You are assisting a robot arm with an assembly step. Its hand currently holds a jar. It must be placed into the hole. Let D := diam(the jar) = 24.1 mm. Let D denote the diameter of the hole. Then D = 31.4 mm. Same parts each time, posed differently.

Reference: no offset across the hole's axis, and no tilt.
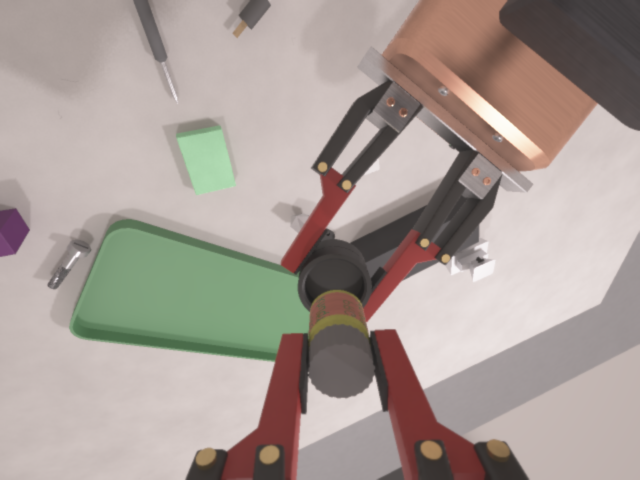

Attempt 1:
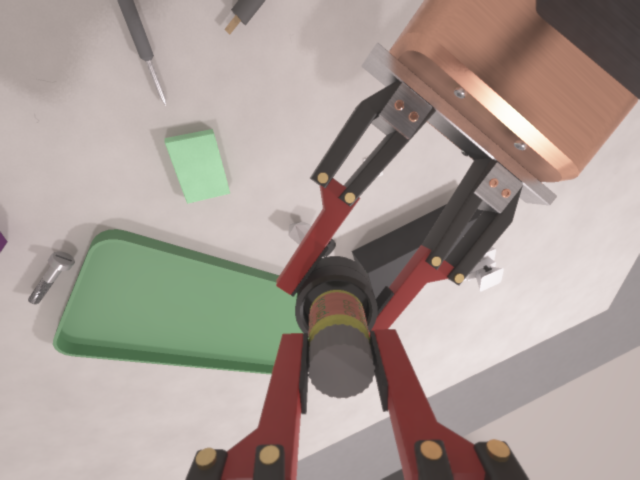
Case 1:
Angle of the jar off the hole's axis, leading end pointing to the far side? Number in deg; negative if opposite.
0

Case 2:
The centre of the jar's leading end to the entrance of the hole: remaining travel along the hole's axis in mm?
3.6 mm

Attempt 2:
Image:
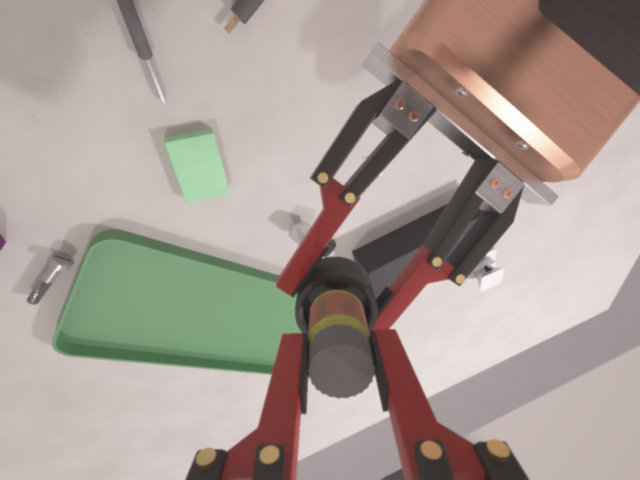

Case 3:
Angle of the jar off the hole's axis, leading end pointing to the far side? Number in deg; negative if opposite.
0

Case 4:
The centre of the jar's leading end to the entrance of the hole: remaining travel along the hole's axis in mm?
2.6 mm

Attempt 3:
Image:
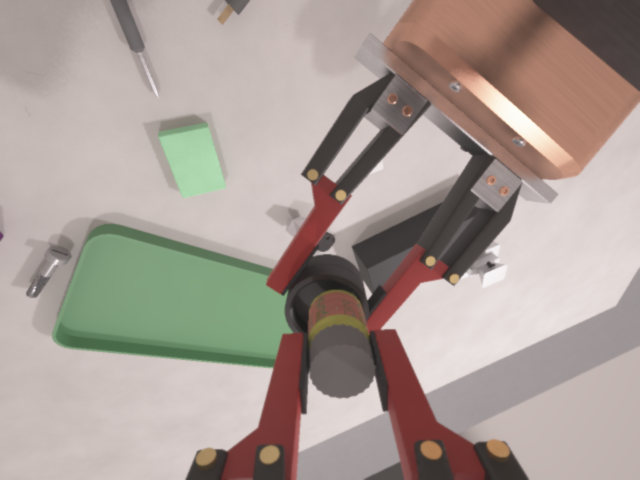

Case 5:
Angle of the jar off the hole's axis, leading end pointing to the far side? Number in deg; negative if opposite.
1

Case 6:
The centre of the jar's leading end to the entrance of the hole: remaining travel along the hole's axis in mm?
0.6 mm

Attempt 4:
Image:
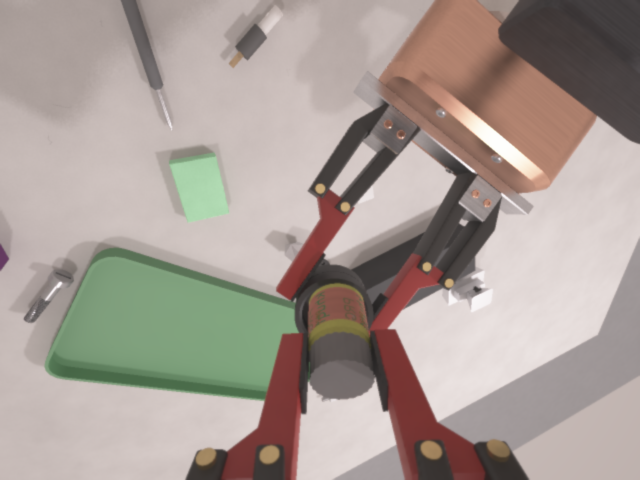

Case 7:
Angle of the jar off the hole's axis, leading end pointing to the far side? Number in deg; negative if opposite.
-20

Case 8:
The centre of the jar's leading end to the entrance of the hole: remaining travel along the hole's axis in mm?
11.1 mm

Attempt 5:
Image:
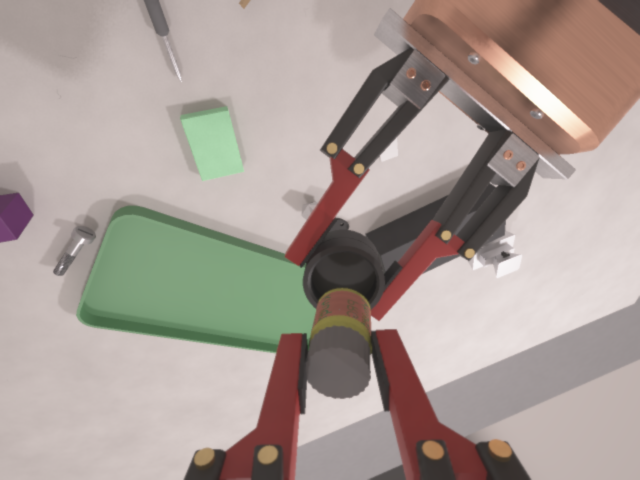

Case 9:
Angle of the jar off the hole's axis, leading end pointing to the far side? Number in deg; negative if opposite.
-2

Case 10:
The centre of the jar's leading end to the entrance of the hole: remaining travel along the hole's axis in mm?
9.6 mm

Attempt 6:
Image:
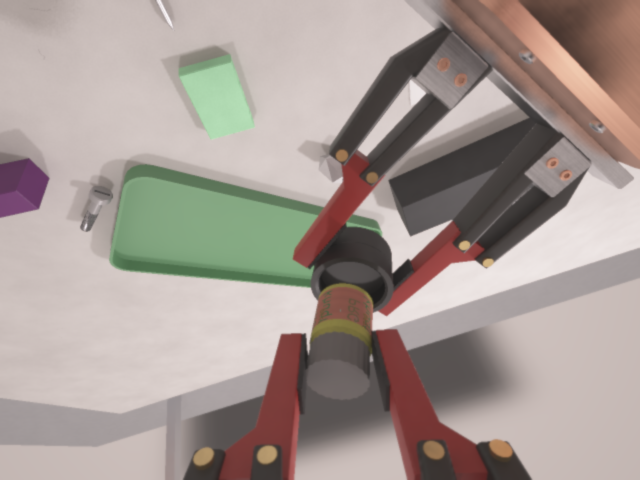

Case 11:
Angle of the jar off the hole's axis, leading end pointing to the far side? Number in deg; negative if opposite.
4

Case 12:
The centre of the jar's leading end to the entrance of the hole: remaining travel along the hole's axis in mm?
9.1 mm

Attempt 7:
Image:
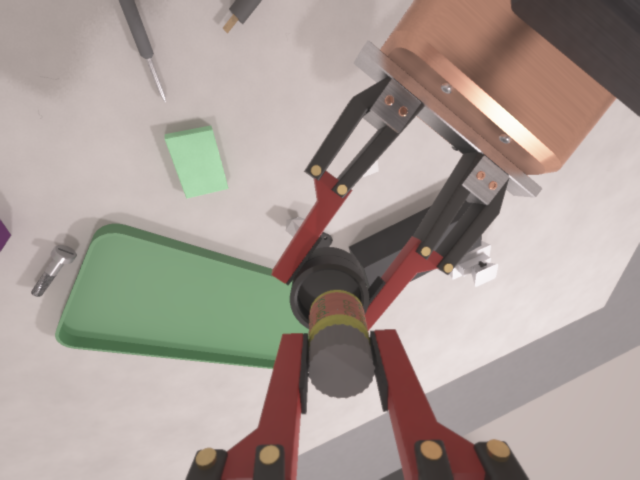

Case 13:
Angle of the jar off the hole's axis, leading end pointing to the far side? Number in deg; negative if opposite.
0

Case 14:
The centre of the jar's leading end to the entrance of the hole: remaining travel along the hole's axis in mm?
10.6 mm
